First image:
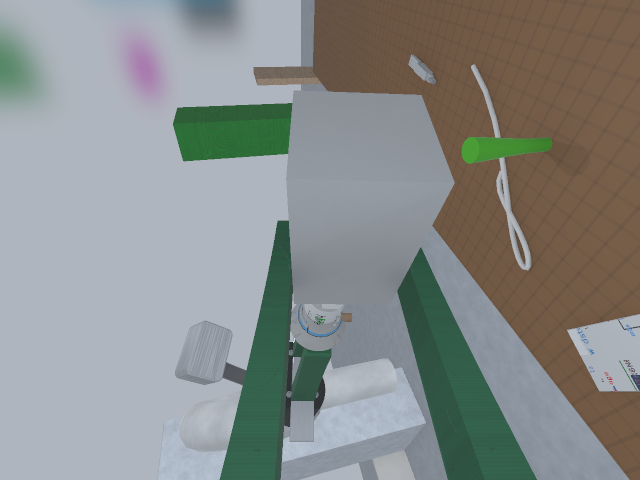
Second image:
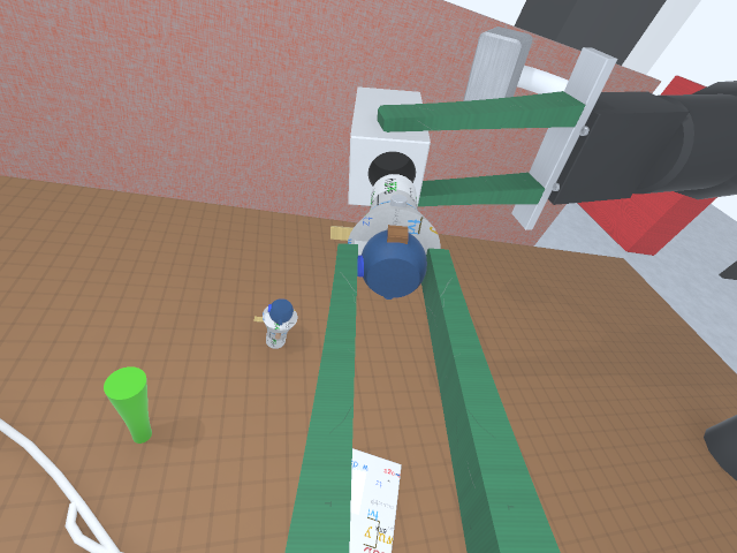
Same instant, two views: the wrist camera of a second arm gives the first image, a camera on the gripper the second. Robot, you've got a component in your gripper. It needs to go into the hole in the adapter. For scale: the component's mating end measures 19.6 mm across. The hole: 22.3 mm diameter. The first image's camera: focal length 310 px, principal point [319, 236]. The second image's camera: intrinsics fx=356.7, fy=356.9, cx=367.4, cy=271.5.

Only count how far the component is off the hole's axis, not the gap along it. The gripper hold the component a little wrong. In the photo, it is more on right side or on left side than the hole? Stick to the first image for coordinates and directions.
Left side
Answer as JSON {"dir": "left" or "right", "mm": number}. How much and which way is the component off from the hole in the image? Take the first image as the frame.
{"dir": "left", "mm": 2.6}
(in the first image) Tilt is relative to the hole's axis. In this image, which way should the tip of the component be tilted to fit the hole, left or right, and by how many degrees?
Left, 4.6 degrees
